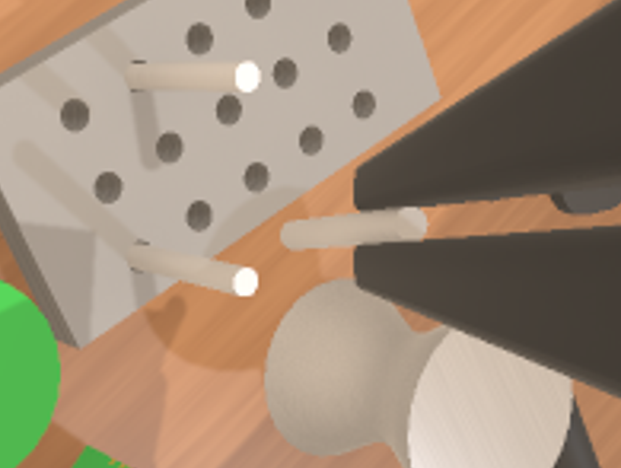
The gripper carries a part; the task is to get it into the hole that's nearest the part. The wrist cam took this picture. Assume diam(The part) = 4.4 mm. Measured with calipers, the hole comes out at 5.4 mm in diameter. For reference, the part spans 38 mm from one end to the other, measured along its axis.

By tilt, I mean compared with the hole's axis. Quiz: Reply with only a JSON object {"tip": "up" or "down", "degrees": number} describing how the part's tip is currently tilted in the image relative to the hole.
{"tip": "down", "degrees": 6}
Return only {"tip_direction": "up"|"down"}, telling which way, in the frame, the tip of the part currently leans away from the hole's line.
{"tip_direction": "down"}
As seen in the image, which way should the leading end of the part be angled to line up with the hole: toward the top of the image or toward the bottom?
top
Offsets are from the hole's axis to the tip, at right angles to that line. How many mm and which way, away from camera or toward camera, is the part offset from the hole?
2.5 mm toward the camera.
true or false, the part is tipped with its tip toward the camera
false
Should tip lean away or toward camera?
toward
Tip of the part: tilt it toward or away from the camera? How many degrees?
Toward, 17°
